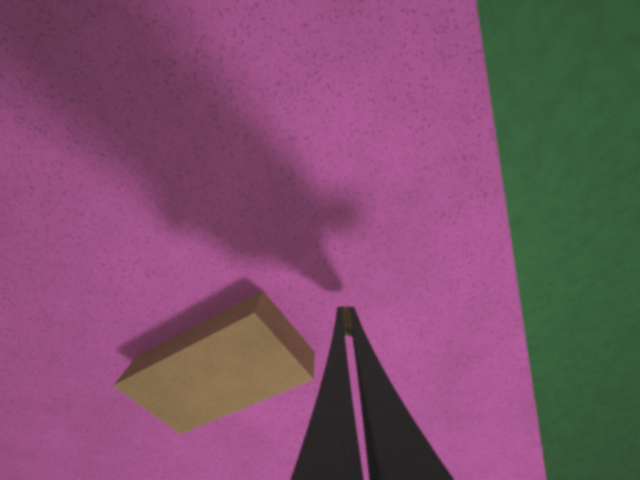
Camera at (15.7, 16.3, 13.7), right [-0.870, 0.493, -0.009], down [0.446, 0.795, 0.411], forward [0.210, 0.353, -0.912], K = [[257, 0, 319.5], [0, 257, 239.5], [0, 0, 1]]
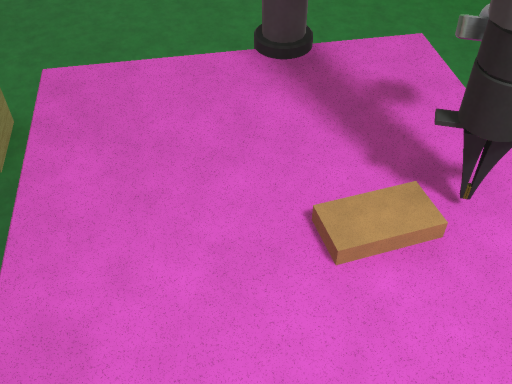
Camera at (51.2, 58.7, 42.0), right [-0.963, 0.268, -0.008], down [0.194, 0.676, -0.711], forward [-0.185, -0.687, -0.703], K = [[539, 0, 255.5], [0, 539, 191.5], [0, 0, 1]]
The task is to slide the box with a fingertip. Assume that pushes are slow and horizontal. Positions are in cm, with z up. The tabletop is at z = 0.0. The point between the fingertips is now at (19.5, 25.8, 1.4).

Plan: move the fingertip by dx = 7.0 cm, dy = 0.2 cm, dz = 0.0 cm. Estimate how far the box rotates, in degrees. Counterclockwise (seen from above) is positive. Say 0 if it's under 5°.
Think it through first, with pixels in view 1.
The push goes from (345, 310) to (252, 353).
In view 1, it goes mostly left.
The center of mass is at (218, 367). Projected to the push's height, it's at (216, 371).
The push's line passes through the center of mass.
Pushing left, through the center of mass, slides it with almost no turn.
Answer: 0
